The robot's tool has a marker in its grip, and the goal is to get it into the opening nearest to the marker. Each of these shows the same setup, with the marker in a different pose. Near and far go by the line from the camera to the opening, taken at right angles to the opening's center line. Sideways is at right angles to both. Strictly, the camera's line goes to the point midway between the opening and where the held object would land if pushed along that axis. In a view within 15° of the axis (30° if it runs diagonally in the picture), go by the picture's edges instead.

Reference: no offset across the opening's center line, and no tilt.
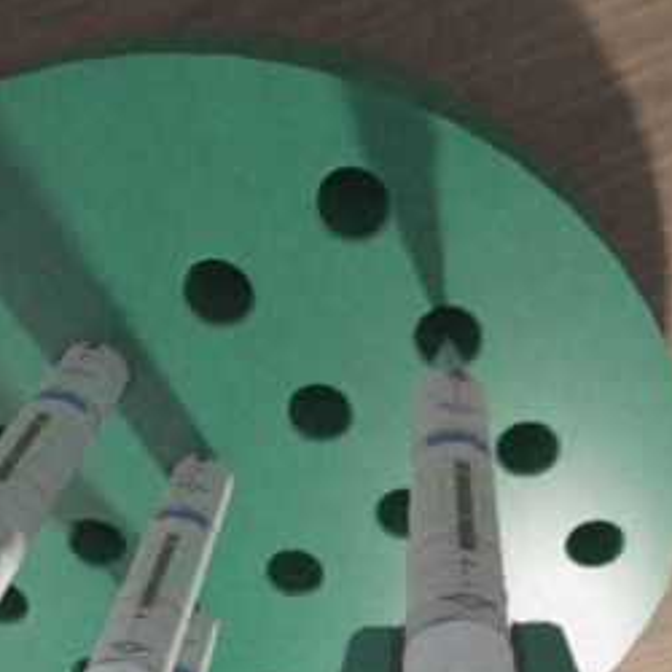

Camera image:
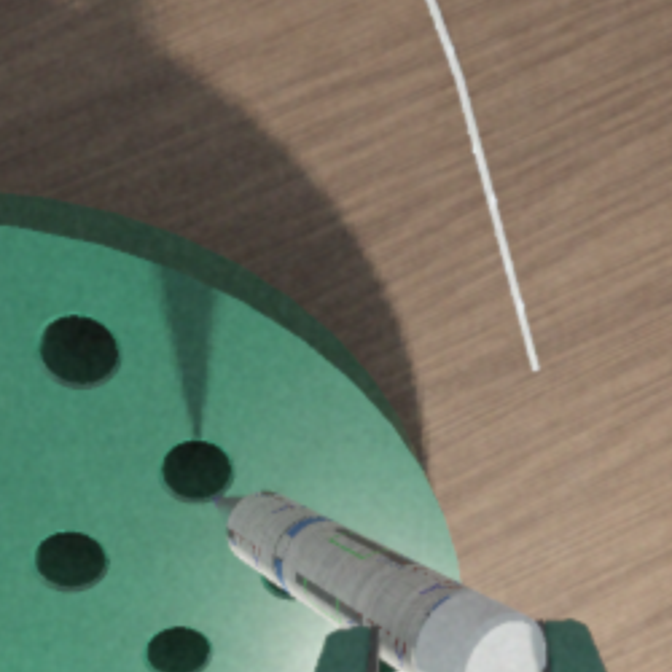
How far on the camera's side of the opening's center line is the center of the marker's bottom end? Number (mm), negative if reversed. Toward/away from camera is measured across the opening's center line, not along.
-2.5
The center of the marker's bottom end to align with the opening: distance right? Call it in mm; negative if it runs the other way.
-4.7
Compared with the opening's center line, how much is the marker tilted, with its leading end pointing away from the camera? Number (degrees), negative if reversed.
+17
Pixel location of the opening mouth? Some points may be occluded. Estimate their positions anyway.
(196, 471)
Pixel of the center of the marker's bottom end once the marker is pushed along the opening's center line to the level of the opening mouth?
(215, 480)
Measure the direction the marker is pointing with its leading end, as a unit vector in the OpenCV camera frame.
[-0.58, -0.16, 0.80]

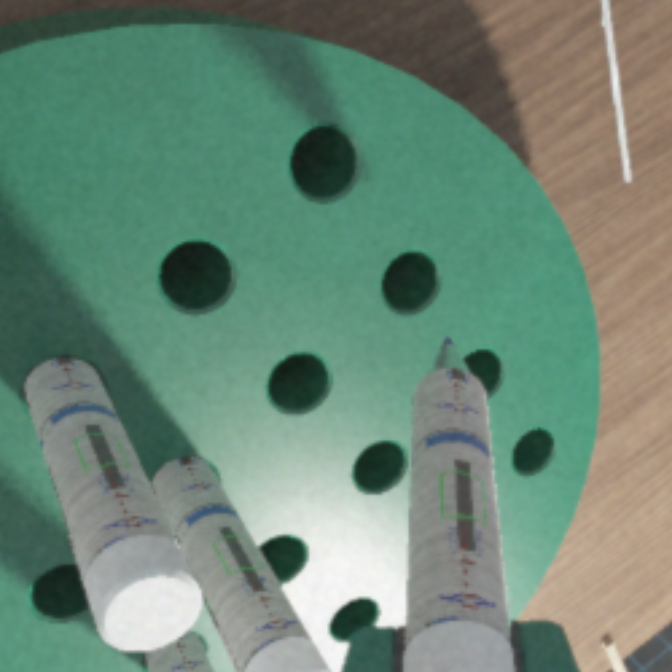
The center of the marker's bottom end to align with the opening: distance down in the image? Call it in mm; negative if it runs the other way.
-6.2
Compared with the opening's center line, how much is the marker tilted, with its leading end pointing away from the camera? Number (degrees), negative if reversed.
+21
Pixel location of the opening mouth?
(411, 282)
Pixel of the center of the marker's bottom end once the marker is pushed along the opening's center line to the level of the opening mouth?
(403, 305)
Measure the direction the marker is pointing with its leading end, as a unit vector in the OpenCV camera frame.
[-0.04, -0.55, 0.83]

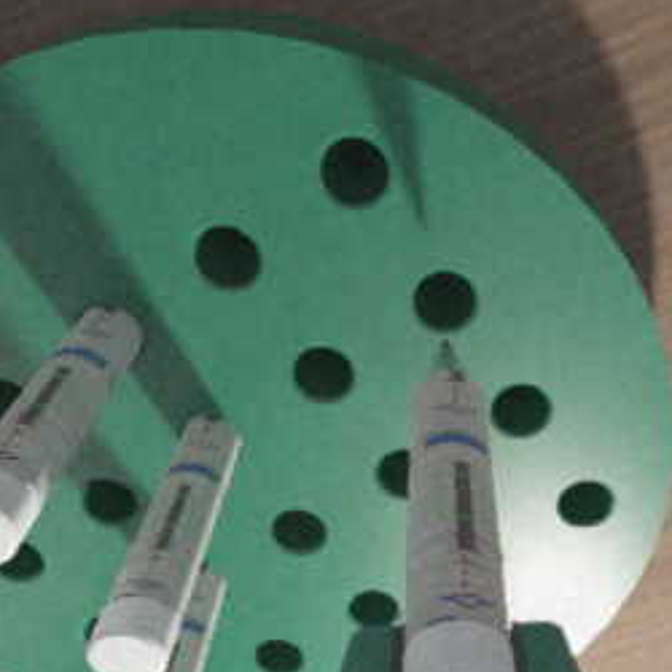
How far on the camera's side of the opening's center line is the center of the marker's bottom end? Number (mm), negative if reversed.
-3.2
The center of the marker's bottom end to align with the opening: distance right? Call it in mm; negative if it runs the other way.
-0.1
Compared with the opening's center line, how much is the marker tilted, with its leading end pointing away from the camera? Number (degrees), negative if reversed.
0
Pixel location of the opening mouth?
(444, 302)
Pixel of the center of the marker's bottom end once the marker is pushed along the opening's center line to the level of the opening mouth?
(445, 313)
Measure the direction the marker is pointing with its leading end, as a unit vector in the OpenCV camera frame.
[-0.04, -0.54, 0.84]

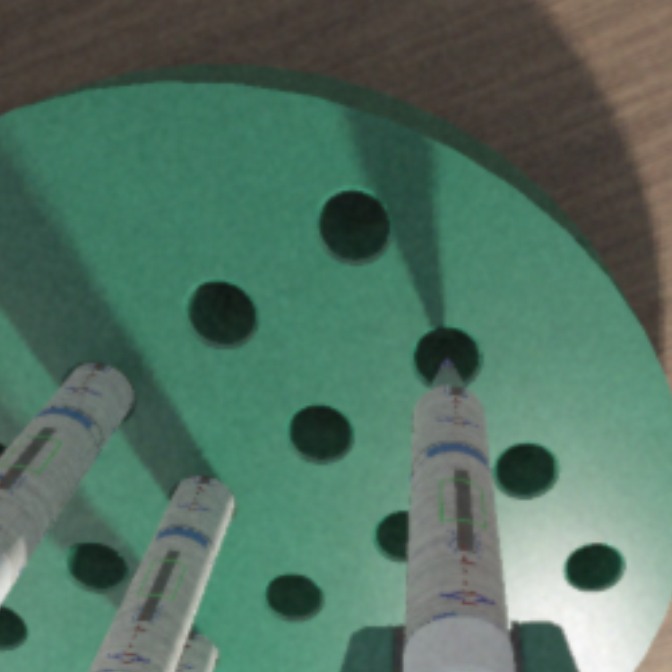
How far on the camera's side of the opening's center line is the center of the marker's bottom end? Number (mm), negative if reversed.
-0.1
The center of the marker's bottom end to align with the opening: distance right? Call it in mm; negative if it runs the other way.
0.0
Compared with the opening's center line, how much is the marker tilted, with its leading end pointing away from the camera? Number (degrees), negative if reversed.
0
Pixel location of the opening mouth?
(446, 358)
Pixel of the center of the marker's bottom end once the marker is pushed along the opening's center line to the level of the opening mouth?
(446, 359)
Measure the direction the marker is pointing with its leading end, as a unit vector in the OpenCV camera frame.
[-0.04, -0.50, 0.87]

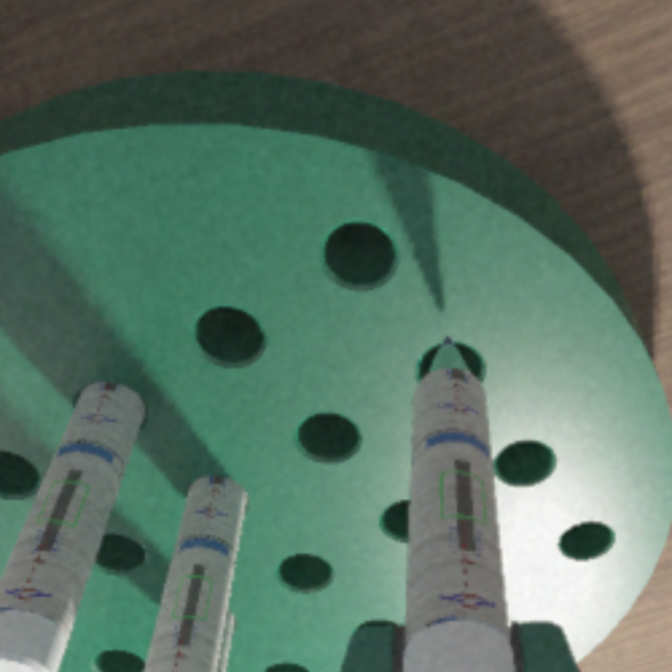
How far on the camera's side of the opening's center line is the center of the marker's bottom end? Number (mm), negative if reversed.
+12.8
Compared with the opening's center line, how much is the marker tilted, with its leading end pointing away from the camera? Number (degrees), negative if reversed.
+7
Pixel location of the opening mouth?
(450, 371)
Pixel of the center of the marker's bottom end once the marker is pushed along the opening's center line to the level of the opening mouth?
(446, 330)
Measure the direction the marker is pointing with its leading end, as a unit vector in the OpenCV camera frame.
[-0.04, -0.55, 0.83]
